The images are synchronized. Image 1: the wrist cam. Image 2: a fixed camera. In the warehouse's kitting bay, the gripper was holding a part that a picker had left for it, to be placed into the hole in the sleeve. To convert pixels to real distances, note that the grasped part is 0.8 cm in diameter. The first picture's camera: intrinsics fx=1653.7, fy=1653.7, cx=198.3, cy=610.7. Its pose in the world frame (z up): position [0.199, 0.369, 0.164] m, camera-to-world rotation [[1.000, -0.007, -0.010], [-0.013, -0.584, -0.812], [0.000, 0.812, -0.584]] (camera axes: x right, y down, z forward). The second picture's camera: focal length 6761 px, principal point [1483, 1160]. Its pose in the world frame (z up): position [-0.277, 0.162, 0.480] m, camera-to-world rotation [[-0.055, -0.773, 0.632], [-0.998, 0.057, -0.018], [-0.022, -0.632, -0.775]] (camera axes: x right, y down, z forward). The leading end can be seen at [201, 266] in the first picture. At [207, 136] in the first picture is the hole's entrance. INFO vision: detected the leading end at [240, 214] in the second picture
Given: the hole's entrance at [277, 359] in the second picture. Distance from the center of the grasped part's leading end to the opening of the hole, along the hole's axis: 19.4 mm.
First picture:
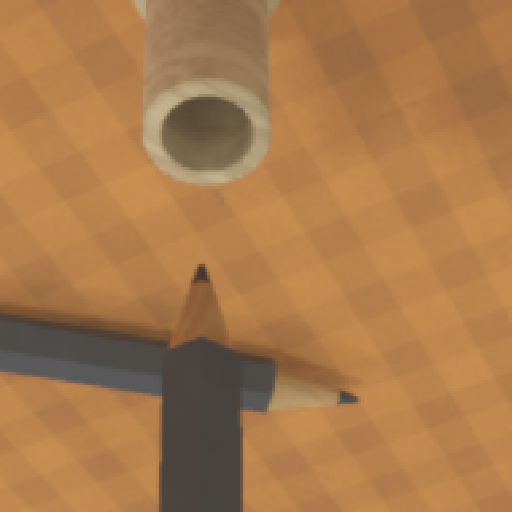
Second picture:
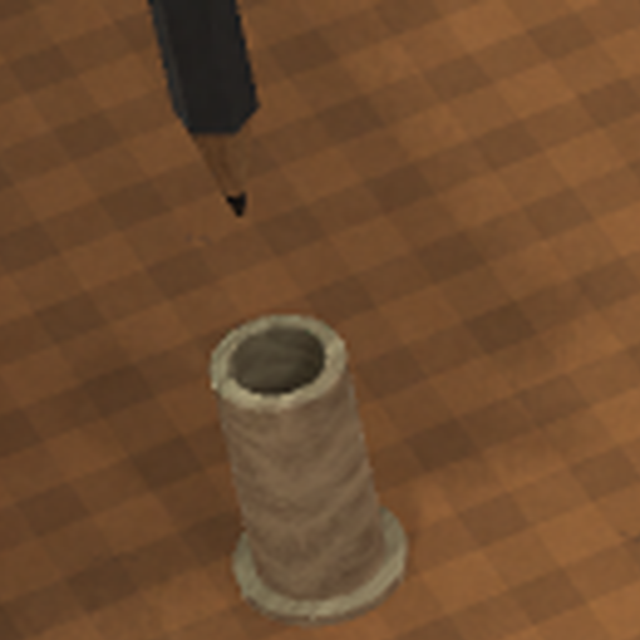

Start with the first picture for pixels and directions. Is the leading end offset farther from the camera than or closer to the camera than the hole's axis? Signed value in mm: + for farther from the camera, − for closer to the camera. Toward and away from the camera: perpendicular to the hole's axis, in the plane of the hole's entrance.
0

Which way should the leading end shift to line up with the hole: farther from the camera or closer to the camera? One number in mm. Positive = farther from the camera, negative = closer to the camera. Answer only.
0
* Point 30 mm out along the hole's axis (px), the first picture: [208, 350]
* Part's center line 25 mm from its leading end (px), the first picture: [200, 470]
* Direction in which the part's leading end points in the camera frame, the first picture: [0.00, -0.81, 0.58]
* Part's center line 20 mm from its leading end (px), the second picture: [204, 52]
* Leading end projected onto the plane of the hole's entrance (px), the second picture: [273, 363]
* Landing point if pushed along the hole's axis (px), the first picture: [201, 133]
